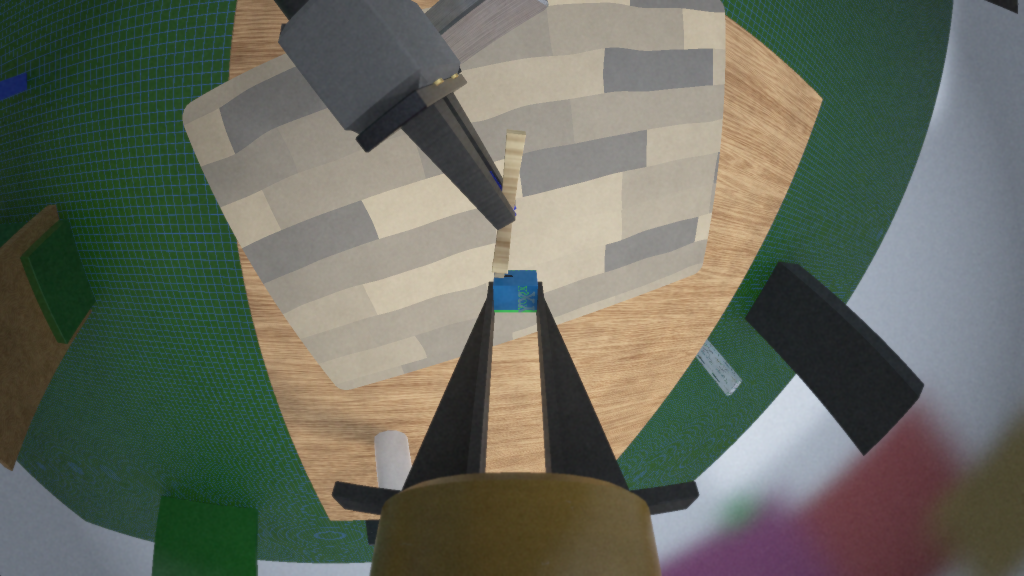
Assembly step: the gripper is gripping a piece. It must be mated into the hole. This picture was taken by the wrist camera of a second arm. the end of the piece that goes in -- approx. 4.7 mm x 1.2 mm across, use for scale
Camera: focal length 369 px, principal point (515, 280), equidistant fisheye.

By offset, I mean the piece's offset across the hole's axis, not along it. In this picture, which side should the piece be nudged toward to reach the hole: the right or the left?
It should be nudged toward the right.
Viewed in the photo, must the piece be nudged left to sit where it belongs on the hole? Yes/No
No
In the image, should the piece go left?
No
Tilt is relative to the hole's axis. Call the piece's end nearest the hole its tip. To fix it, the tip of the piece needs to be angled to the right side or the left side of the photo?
It needs to be angled to the right side.
